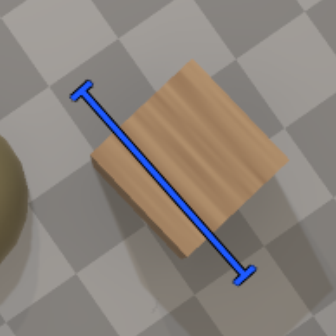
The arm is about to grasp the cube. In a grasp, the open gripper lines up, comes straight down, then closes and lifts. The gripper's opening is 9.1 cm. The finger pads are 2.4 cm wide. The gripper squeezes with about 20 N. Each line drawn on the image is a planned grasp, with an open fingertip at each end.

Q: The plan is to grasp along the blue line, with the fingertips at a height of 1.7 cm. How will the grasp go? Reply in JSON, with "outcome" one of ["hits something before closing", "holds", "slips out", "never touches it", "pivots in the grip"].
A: {"outcome": "holds"}
